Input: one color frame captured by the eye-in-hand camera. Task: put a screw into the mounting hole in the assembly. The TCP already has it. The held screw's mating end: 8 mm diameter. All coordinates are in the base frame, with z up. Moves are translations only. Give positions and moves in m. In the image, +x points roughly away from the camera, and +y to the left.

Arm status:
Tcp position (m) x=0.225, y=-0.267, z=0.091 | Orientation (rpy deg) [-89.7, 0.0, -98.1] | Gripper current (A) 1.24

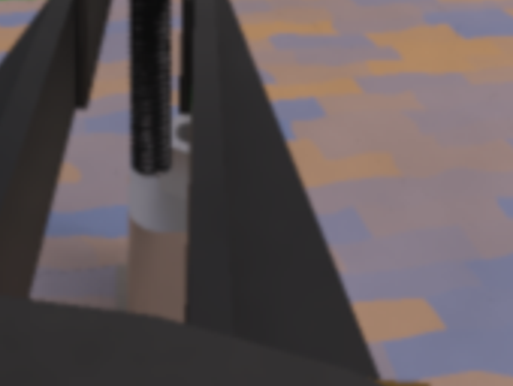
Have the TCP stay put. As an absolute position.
x=0.225, y=-0.267, z=0.091
